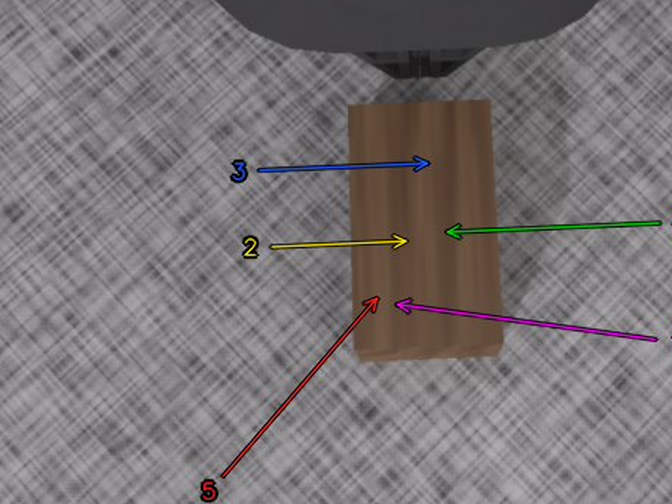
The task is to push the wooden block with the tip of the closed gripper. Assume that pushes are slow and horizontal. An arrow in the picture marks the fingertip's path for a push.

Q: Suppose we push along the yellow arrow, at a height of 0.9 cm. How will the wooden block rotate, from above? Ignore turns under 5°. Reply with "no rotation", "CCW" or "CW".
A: no rotation

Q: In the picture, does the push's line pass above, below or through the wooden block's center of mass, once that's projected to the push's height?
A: Through it

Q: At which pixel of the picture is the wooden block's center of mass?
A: (424, 234)

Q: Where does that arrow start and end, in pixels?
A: From (271, 246) to (405, 241)
